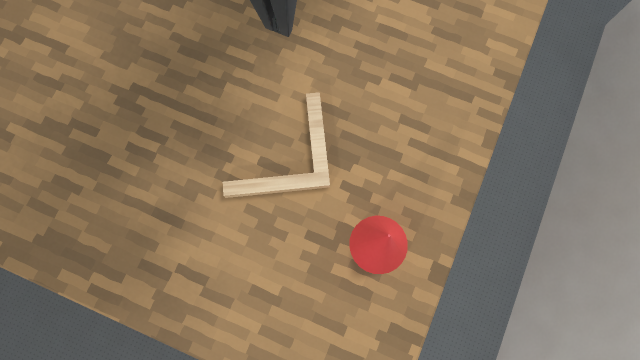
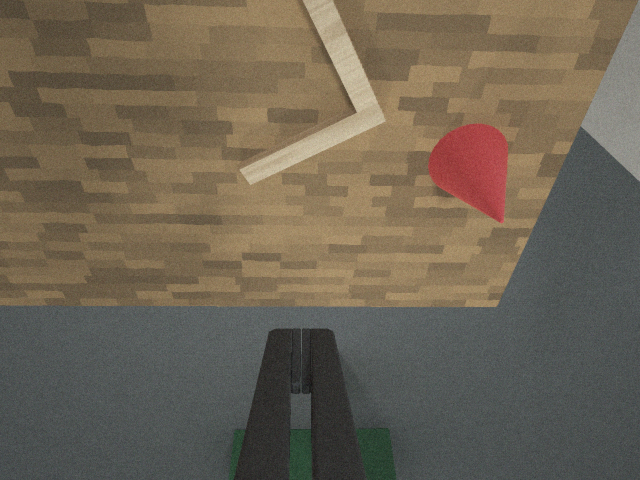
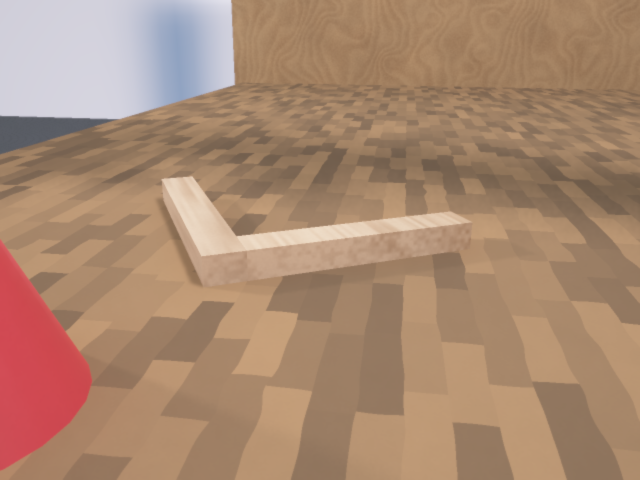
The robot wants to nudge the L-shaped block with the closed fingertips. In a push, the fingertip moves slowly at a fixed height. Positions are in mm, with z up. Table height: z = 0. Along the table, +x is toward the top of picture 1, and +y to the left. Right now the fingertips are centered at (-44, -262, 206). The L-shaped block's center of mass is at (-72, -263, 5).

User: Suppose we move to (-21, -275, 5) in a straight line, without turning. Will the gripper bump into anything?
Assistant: Yes.
